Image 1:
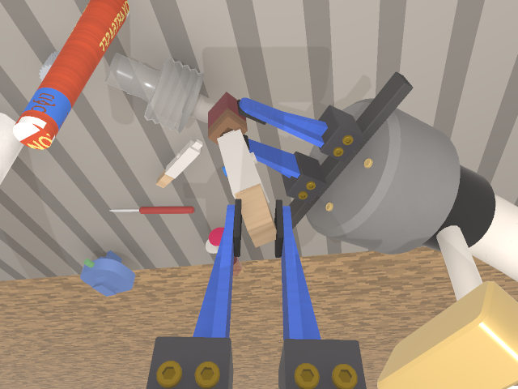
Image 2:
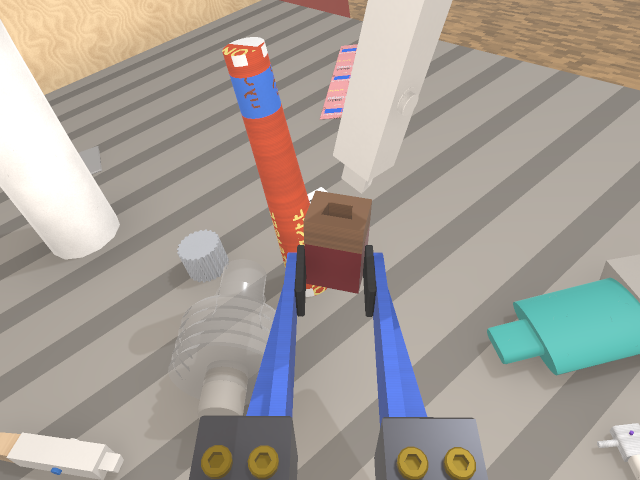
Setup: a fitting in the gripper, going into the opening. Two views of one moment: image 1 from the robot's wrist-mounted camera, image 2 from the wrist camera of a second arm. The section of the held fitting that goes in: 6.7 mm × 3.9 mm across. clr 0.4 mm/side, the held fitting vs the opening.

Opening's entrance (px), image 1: (227, 134)
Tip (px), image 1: (230, 135)
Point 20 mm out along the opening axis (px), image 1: (229, 160)
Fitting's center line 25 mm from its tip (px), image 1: (239, 163)
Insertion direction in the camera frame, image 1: [-0.09, -0.67, 0.74]
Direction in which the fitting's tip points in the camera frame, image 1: [-0.21, -0.56, 0.80]
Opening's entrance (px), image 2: (338, 210)
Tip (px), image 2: (356, 183)
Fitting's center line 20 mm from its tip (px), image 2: (377, 111)
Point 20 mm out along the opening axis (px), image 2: (340, 141)
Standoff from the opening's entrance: 7.6 mm
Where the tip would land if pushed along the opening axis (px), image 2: (355, 206)
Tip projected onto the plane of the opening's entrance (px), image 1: (229, 126)
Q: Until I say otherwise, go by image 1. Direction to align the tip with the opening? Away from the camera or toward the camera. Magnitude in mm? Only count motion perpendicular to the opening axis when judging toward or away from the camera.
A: 4.2 mm away
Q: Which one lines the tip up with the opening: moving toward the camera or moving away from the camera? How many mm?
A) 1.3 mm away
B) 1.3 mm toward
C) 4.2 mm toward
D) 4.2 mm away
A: D
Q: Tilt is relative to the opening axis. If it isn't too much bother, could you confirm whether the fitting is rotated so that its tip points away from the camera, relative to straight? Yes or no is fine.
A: Yes
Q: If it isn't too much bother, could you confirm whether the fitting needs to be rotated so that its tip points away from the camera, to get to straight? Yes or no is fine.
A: No
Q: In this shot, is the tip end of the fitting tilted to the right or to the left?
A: It's tilted to the left.
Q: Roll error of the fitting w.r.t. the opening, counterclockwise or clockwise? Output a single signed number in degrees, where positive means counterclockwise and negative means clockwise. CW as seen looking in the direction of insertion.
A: -30
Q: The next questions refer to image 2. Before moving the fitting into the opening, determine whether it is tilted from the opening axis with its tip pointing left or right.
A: Left
